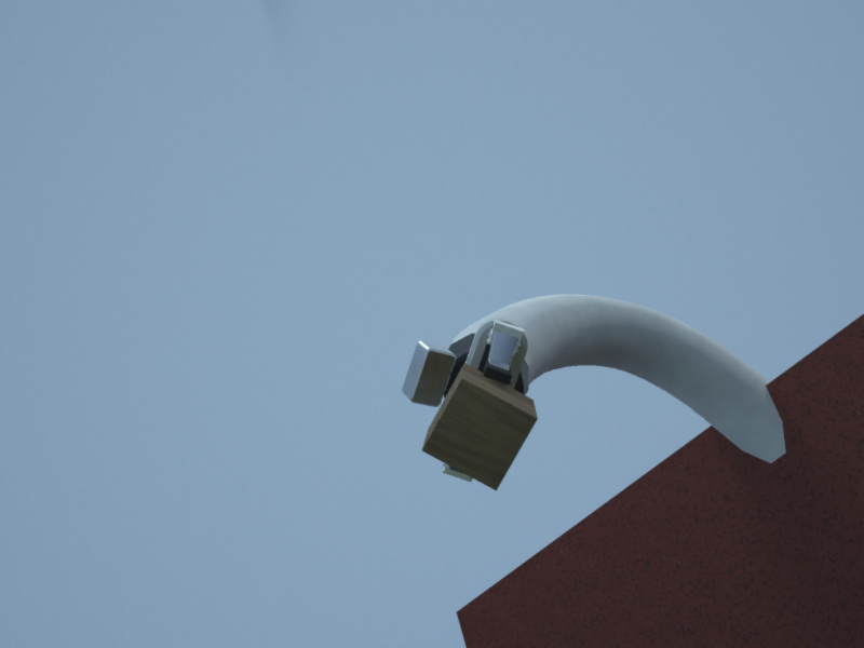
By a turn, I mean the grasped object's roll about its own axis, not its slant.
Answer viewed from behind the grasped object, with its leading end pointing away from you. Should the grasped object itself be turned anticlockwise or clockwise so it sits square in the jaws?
clockwise
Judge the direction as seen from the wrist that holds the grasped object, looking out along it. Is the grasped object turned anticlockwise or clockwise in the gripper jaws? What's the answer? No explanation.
anticlockwise
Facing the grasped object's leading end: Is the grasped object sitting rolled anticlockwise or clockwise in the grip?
clockwise
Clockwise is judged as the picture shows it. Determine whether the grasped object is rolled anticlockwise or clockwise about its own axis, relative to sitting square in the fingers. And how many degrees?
clockwise, 10°
